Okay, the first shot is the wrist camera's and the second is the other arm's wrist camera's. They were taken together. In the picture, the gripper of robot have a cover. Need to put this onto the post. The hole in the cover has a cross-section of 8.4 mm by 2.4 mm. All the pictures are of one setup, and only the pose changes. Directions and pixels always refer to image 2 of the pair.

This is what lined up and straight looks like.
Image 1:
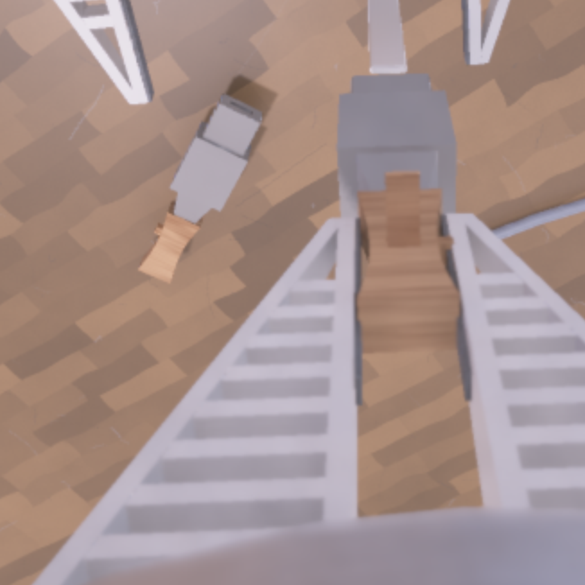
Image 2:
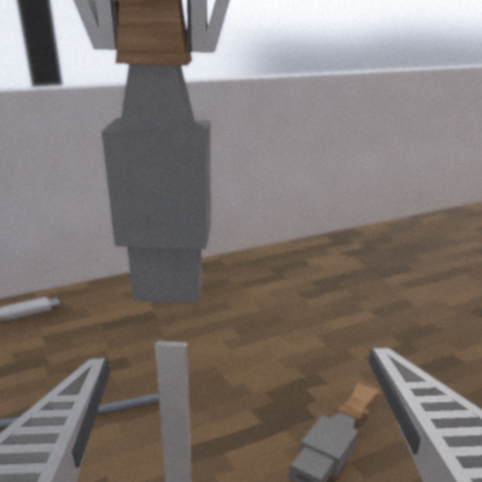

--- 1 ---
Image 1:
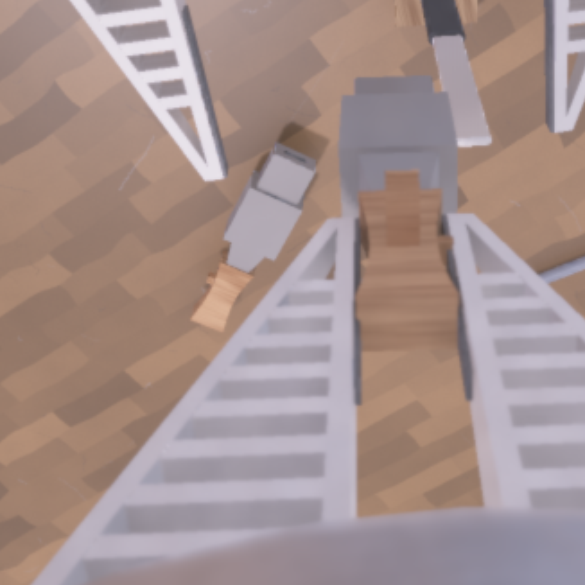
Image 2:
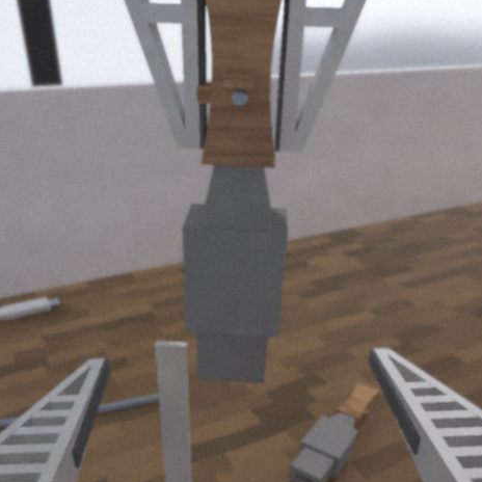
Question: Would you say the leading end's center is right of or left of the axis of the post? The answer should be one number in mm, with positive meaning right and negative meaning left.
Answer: 14.3

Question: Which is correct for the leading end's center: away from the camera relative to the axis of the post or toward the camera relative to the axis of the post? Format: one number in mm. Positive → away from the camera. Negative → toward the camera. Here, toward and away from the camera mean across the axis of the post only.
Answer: -12.2

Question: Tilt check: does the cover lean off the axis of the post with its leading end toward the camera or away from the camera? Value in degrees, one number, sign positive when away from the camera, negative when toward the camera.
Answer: 0

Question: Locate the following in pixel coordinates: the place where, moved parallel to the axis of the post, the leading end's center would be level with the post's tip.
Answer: [231, 371]

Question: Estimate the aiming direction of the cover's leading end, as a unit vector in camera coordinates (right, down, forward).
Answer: [-0.03, 0.81, 0.59]

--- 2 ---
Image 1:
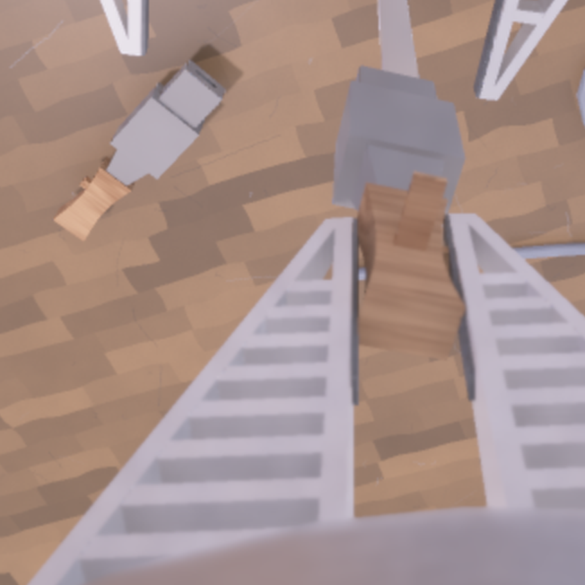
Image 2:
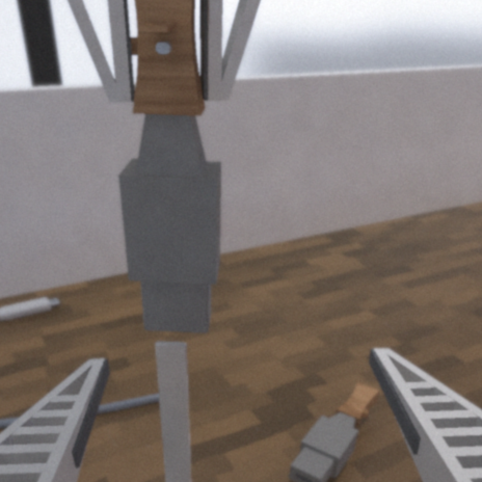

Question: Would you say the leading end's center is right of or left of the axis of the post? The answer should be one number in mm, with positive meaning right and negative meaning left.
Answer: 2.1

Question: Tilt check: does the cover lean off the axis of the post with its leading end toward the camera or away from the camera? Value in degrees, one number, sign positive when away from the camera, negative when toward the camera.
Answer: 0

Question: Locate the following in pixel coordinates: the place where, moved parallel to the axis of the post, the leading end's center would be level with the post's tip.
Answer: [179, 342]

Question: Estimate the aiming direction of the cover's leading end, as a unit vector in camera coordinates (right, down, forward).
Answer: [-0.02, 0.82, 0.57]

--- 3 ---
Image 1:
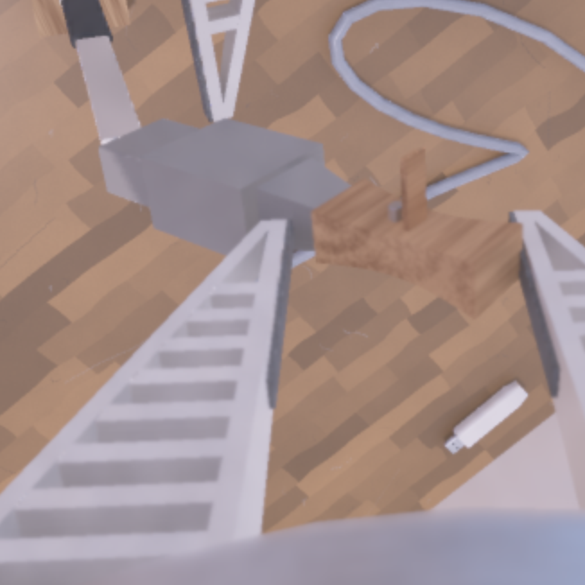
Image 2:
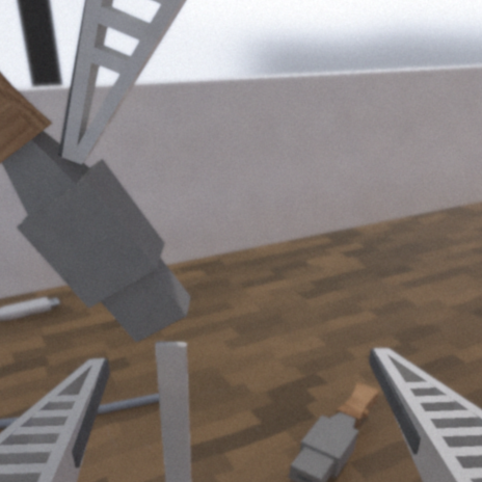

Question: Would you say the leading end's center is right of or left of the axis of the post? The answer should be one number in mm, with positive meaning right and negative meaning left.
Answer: -1.3

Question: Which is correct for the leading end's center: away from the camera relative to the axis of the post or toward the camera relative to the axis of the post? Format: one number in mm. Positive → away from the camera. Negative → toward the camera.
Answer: 0.3

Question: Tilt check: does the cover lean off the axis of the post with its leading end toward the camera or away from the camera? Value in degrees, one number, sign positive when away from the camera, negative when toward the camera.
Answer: -5

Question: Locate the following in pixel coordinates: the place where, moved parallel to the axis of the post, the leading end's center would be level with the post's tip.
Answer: [165, 342]

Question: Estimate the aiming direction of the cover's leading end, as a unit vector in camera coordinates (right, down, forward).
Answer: [0.53, 0.69, 0.49]

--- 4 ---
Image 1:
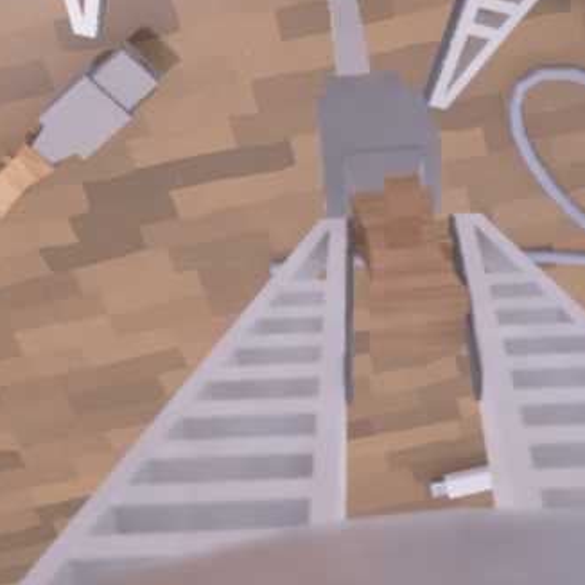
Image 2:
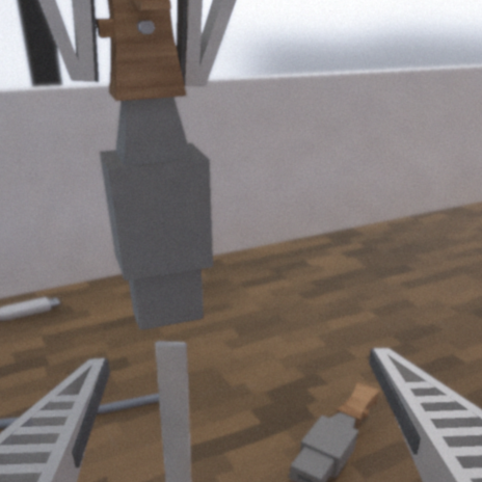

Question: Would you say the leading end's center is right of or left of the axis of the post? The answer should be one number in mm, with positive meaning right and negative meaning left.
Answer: -0.3

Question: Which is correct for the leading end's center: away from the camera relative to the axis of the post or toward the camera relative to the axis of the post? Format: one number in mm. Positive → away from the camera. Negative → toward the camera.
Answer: -1.9

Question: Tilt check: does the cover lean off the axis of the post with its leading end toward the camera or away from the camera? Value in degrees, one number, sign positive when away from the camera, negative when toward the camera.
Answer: 1

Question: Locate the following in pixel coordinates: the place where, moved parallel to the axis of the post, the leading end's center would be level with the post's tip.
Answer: [170, 347]

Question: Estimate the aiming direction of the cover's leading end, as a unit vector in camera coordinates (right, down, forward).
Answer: [0.01, 0.80, 0.59]

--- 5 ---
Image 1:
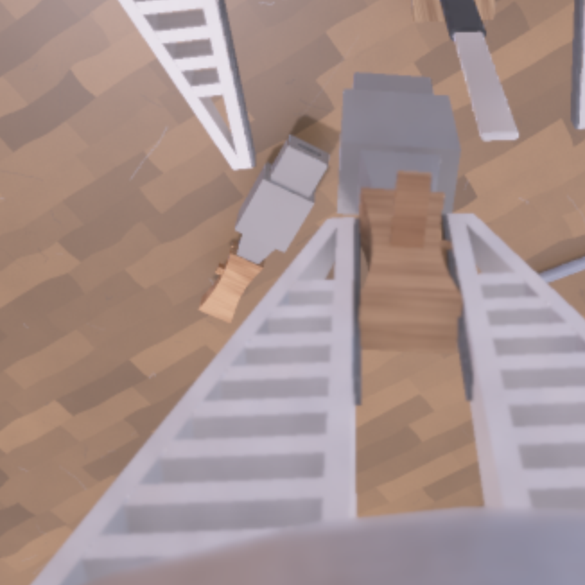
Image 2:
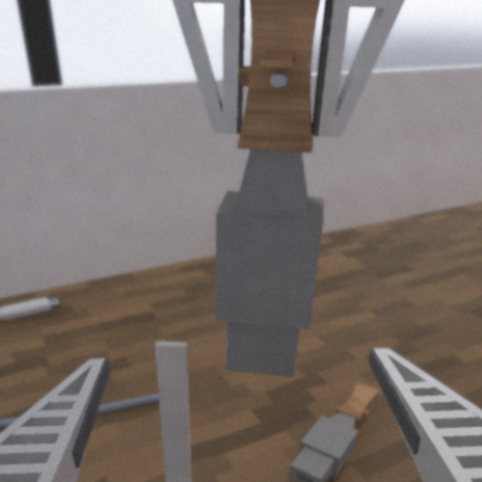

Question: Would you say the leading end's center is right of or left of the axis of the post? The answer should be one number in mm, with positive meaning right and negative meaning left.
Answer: 21.3

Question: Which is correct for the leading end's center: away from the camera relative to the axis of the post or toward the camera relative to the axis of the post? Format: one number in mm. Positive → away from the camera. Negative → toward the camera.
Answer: -12.4

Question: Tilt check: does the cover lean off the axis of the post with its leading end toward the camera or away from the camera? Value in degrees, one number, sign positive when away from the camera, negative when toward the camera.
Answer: 0

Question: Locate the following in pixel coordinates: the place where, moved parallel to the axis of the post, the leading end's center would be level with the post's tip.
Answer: [260, 373]

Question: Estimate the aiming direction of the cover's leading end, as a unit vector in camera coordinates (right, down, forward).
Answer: [-0.02, 0.81, 0.58]
